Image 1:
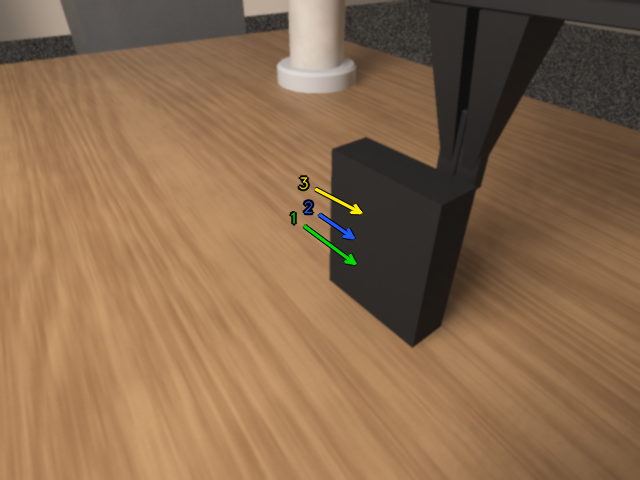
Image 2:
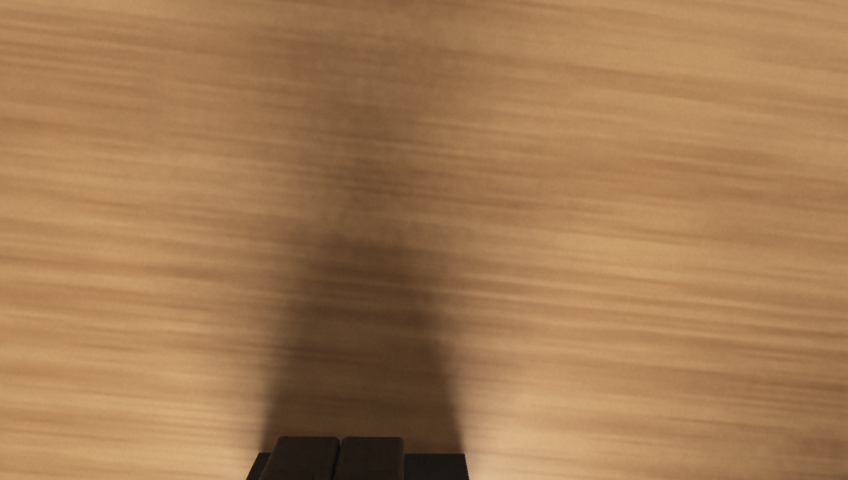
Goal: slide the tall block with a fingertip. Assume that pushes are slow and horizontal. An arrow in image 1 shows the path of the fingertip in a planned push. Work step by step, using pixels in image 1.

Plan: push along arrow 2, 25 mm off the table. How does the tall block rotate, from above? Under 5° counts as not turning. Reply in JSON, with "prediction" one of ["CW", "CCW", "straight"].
Center of mass: [389, 242]
Path: [320, 215] to [352, 237]
The line of the push goes through the center of mass.
That leaves almost no lever to turn it.
Answer: {"prediction": "straight"}
